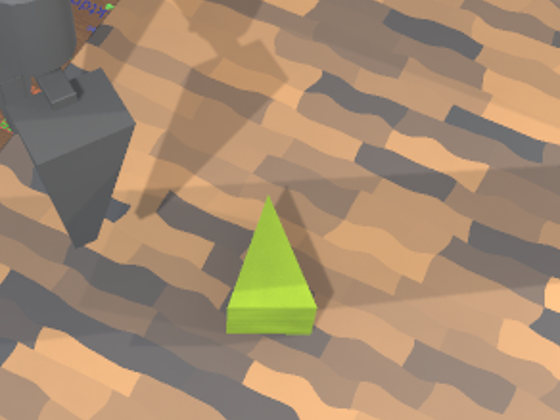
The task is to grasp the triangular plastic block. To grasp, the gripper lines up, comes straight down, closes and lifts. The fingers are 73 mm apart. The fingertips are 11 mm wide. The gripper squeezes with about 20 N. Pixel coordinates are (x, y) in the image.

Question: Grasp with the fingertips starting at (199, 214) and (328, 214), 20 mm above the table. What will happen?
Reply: It's held firmly, and lifts cleanly.
